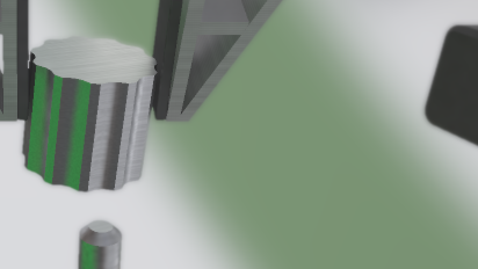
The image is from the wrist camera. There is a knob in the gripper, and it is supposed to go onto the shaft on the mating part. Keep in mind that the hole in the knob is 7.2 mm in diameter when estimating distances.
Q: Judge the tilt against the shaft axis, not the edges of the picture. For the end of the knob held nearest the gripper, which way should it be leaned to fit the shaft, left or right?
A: left
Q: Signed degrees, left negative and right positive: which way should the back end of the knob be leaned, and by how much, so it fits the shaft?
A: -4°
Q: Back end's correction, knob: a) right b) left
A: b
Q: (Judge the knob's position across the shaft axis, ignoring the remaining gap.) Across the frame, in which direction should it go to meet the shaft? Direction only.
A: right
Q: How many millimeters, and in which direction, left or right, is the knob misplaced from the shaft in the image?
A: 3.2 mm, left
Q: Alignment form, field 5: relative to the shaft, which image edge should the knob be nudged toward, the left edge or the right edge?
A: Right edge
